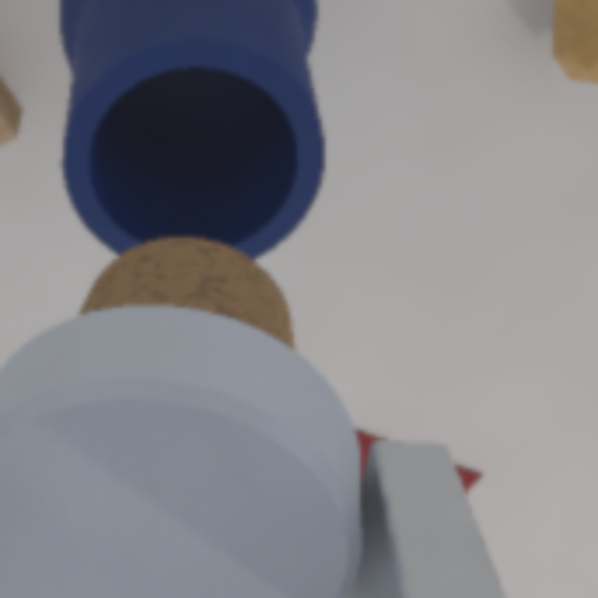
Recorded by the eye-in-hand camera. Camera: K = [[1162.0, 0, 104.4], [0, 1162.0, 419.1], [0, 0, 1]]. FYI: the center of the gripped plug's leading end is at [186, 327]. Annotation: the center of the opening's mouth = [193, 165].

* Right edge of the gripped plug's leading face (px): [291, 330]
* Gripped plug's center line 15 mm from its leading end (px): [169, 429]
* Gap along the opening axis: 2.6 cm
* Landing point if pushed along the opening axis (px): [183, 188]

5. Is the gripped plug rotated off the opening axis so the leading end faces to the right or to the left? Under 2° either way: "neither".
Right

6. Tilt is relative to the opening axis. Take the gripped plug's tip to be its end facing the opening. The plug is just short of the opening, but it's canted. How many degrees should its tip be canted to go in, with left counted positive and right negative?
+6.4°

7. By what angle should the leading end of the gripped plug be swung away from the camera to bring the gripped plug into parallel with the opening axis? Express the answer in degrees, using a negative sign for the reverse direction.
-1.0

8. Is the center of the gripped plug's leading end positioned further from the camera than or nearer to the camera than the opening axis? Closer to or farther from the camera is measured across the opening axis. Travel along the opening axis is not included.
Further

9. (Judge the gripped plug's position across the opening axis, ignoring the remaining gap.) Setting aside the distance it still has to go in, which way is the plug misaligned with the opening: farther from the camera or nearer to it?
Farther
